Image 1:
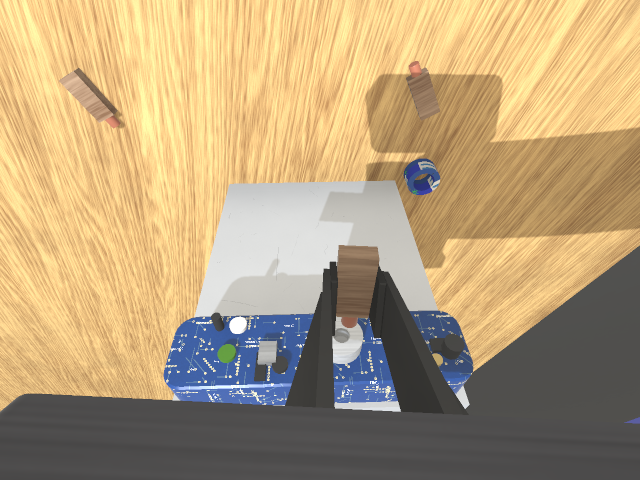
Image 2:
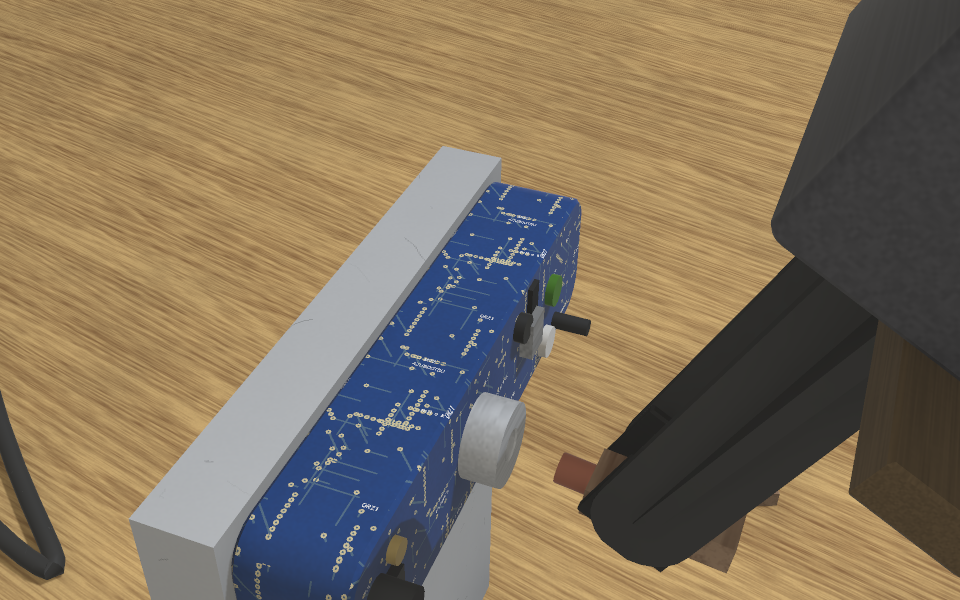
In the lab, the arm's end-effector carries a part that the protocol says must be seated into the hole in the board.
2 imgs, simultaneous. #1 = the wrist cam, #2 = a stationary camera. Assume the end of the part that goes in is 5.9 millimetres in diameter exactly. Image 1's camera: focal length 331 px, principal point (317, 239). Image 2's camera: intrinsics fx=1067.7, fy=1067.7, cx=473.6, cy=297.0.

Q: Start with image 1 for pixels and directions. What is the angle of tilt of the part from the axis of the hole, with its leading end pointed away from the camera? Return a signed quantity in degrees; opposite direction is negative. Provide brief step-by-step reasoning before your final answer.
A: If it were straight, the part would be seen about 31° from end-on
It's seen about 38° from end-on
Its back end leans 38 - 31 = 7° farther from the camera, so its leading end points closer to the camera
=> -7
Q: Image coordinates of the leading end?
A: (349, 321)
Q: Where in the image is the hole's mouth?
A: (341, 334)
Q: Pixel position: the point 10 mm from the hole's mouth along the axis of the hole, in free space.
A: (342, 321)
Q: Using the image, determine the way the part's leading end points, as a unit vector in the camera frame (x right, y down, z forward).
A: [-0.03, 0.78, 0.63]
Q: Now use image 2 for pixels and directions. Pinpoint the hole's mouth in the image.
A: (511, 445)
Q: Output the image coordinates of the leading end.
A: (558, 467)
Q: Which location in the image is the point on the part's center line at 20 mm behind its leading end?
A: (664, 509)
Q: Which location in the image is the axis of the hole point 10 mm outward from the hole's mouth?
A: (562, 460)
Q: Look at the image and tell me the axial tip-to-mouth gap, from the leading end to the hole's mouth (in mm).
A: 10.0
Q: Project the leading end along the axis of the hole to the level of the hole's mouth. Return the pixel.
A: (507, 452)
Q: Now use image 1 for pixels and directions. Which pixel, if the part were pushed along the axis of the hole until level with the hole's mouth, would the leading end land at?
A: (347, 335)
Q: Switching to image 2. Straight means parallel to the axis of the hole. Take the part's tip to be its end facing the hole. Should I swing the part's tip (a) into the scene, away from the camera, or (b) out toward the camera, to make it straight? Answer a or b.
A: a
